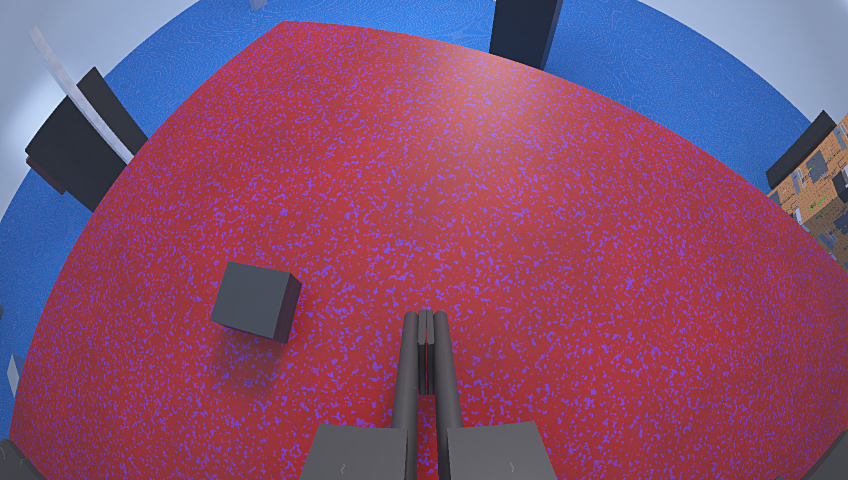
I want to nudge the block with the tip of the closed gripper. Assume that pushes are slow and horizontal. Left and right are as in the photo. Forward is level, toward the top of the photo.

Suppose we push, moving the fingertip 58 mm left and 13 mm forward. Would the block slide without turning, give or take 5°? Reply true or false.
false

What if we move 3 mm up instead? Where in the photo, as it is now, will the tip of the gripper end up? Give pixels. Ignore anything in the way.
(425, 332)
